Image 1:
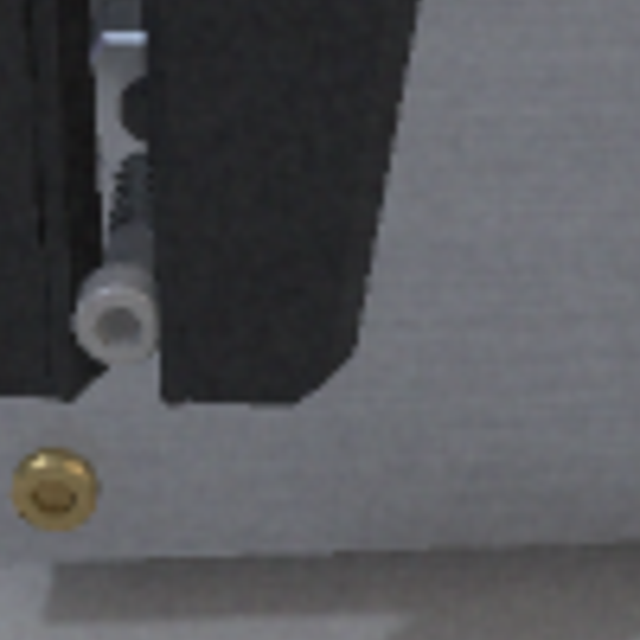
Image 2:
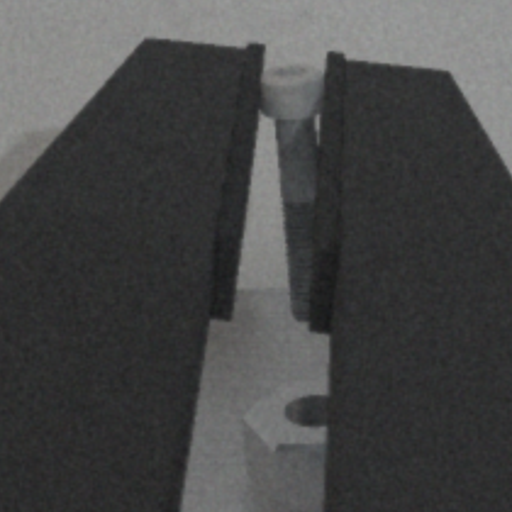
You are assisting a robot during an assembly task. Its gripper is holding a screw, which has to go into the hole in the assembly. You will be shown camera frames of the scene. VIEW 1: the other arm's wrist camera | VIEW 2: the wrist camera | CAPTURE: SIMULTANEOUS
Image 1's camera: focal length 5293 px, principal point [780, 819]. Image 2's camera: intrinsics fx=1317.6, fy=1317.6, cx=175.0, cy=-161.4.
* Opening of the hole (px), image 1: [158, 110]
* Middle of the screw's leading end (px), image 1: [144, 173]
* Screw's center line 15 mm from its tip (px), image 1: [122, 302]
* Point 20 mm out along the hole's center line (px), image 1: [128, 276]
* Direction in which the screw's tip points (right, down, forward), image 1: [-0.03, -0.55, 0.84]
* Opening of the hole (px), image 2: [315, 410]
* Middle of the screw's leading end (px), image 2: [311, 314]
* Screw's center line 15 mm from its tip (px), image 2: [294, 111]
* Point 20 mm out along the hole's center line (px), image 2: [293, 140]
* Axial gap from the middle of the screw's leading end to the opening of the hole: 7 mm
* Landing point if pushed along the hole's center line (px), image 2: [319, 407]
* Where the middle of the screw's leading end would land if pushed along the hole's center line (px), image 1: [154, 118]
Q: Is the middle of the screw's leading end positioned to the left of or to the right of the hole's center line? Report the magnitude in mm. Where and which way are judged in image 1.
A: 0 mm
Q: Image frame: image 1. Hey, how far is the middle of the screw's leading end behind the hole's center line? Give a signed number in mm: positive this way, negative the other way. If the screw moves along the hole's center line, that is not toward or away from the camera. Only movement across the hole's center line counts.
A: 1
